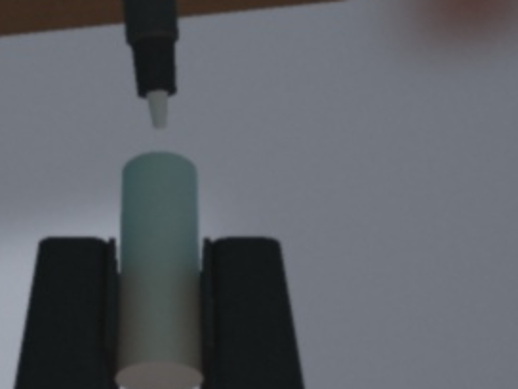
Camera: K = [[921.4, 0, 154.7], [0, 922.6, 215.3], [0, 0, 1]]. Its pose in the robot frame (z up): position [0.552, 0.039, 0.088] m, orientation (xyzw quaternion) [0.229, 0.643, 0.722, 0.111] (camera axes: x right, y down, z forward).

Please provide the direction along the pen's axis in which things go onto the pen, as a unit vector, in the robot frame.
[0.00, 0.22, -0.97]
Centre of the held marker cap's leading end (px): (159, 172)
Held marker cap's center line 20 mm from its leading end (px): (159, 288)
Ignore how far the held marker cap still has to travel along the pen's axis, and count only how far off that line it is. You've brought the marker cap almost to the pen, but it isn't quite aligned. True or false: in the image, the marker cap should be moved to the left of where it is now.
False
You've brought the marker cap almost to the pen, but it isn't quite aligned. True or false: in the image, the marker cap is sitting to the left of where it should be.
True
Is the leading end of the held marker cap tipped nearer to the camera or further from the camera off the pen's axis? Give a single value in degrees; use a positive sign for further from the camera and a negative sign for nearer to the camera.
25
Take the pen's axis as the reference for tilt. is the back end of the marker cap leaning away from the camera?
no
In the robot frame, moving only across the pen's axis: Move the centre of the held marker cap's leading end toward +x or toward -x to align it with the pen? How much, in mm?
2.1 mm -x
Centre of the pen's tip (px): (160, 127)
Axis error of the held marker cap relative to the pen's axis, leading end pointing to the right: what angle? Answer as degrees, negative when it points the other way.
4
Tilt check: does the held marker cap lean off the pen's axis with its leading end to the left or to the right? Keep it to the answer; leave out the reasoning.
Right
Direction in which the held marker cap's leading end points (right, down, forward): [0.00, -0.84, 0.54]
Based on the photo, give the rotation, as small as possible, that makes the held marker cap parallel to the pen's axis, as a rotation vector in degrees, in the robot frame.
[-24, 8, 2]
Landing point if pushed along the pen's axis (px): (156, 133)
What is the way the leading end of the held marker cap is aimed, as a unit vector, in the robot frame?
[0.14, 0.60, -0.79]
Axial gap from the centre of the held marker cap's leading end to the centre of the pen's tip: 6.2 mm
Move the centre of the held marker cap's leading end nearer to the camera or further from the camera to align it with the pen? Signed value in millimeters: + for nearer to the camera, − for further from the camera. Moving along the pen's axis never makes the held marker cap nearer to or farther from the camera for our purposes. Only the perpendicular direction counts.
3.3
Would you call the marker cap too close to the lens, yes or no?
No
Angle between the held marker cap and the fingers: 0°
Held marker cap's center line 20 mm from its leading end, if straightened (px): (170, 303)
